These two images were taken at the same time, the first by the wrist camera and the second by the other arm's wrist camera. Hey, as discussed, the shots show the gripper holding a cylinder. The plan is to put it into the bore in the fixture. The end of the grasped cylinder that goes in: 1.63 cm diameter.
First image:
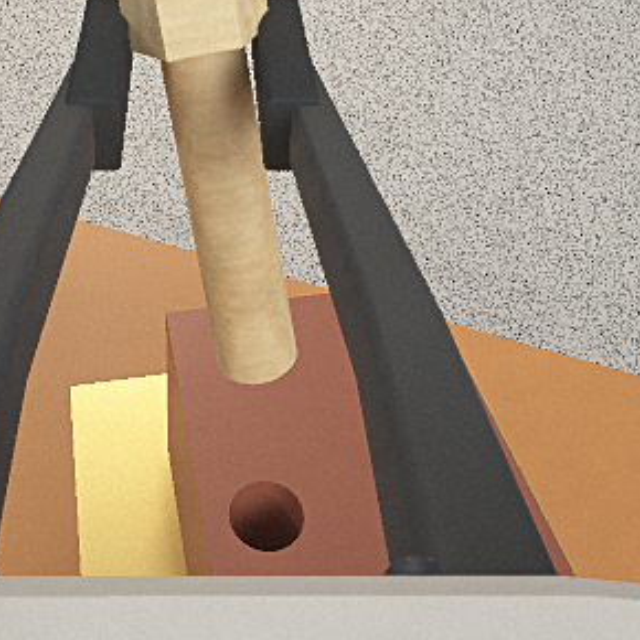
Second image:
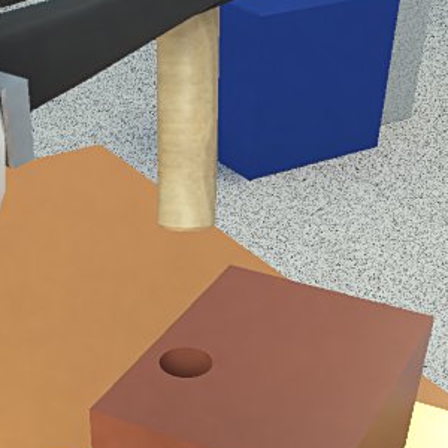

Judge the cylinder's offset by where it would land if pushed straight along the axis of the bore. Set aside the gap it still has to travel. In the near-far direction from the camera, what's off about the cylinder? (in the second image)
It's too far from the camera.

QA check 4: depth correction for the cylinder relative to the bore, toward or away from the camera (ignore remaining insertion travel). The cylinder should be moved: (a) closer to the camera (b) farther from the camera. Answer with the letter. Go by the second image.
a

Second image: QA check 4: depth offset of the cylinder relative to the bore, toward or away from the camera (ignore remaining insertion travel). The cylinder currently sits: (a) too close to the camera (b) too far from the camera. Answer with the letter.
b

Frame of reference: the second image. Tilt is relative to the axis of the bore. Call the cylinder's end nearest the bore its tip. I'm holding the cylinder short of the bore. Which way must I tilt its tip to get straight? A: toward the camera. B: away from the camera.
B

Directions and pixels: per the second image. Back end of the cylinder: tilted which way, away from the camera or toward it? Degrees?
Away from the camera, 16°
